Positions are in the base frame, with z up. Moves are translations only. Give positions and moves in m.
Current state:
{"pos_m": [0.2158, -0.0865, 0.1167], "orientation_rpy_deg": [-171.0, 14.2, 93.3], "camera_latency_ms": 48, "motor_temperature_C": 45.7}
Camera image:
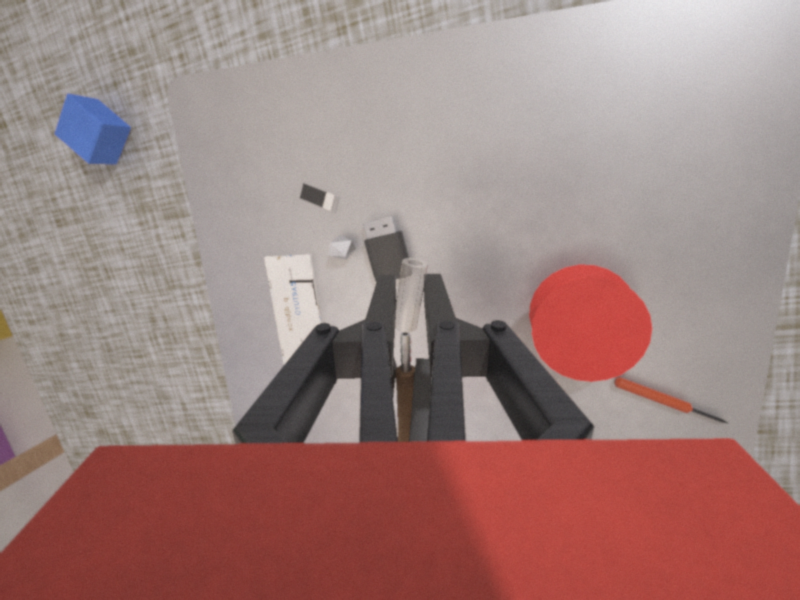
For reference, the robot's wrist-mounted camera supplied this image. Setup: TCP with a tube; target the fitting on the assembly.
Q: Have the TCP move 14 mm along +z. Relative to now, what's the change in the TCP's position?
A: [0.0000, 0.0000, 0.0140]
